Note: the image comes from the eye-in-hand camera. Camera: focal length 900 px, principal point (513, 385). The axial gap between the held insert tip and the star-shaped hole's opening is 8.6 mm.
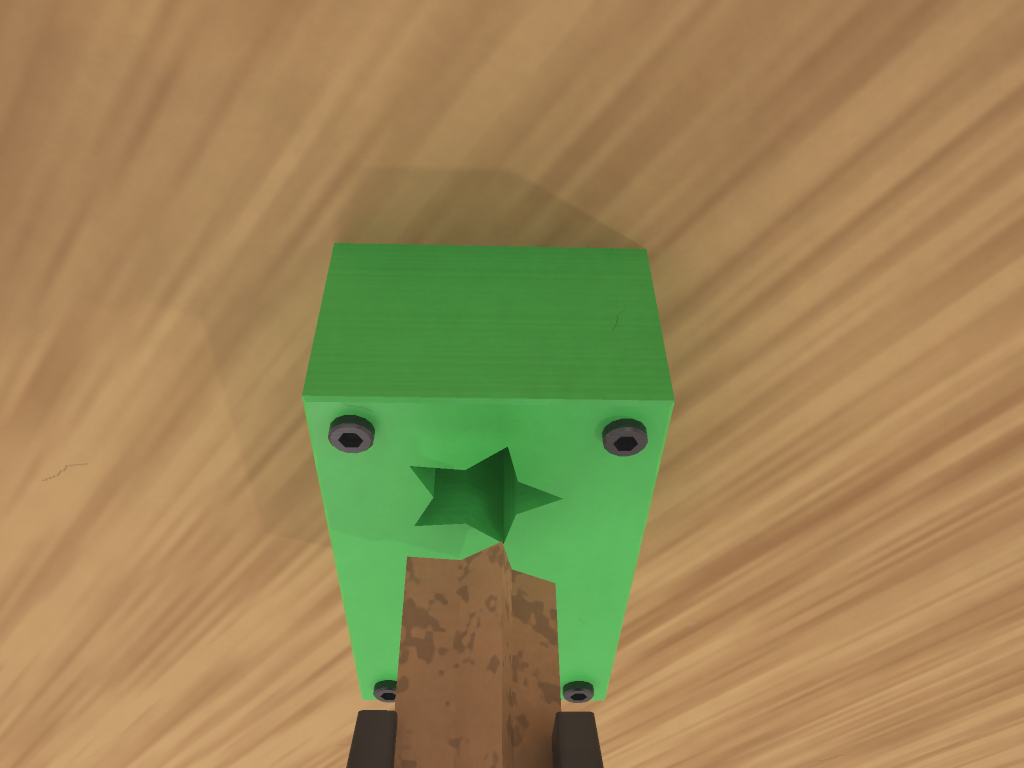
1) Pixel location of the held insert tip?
(474, 582)
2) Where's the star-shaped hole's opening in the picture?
(479, 497)
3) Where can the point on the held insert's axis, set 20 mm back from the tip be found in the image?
(471, 732)
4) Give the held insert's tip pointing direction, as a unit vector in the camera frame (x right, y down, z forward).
[-0.01, -0.74, 0.67]
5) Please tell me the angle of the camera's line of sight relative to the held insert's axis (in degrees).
60 degrees
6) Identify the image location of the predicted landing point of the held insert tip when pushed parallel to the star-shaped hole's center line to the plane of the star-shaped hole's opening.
(476, 528)
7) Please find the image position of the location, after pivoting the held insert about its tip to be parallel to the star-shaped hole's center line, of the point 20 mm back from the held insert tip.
(471, 729)
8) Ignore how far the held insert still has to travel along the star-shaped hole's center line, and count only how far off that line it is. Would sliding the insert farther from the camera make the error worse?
Yes
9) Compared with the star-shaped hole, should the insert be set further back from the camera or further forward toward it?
Further forward
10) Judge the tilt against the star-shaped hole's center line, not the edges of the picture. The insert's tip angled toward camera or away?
toward
